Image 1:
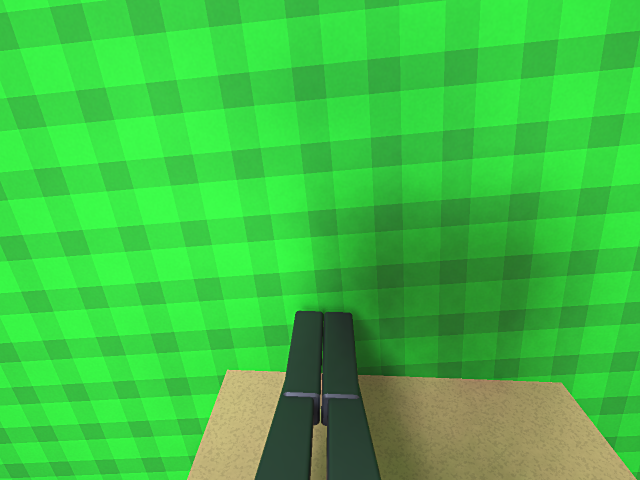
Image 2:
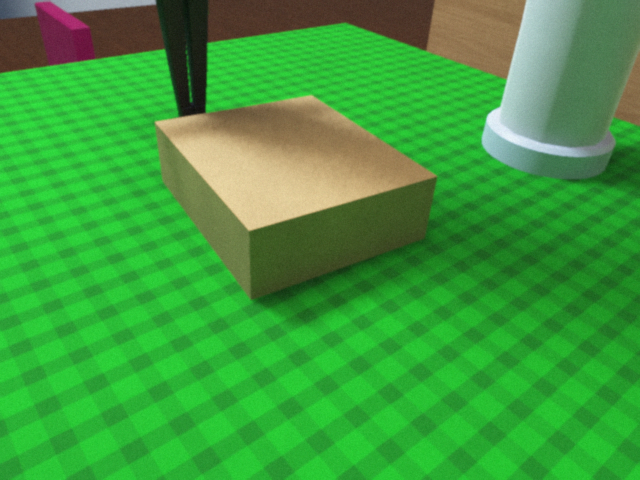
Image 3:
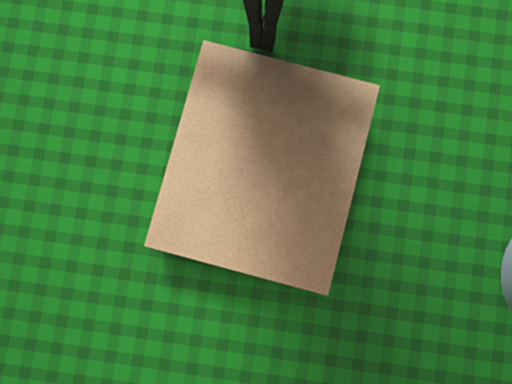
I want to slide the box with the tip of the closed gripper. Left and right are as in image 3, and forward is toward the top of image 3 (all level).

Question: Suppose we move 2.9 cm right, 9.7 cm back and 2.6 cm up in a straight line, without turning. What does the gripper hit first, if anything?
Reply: The box
